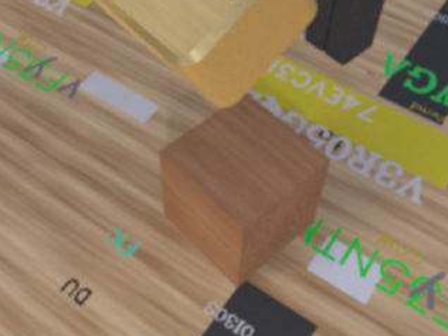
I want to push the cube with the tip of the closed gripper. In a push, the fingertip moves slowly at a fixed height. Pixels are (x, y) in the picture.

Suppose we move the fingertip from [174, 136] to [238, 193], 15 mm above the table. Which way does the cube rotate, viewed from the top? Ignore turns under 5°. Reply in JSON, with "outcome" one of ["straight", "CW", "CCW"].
{"outcome": "straight"}
